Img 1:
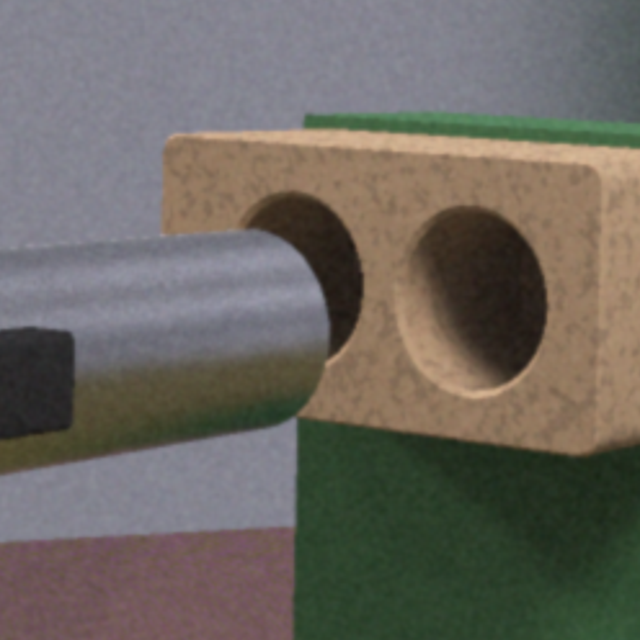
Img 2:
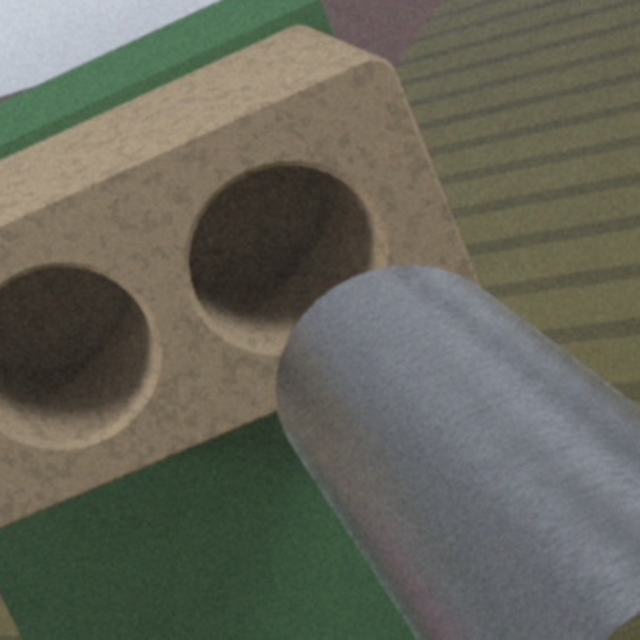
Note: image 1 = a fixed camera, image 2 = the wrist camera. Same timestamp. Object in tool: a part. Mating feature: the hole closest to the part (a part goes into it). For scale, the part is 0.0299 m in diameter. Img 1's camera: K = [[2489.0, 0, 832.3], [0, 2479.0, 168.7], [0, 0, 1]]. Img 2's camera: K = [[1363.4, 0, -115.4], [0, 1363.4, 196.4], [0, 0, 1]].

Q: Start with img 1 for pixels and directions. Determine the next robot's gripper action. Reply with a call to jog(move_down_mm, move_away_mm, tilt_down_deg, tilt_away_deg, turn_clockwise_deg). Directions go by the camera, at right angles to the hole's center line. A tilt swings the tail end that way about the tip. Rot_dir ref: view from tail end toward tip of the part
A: jog(0.0, -0.1, 0, 0, 0)
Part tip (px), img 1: (251, 329)
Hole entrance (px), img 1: (470, 301)
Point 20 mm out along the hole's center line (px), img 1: (392, 311)
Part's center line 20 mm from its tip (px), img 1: (153, 341)
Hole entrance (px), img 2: (285, 259)
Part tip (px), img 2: (398, 382)
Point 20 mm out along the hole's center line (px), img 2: (322, 299)
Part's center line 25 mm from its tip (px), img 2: (482, 472)
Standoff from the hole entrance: 52.2 mm
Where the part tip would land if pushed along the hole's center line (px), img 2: (284, 259)
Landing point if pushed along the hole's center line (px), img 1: (469, 301)
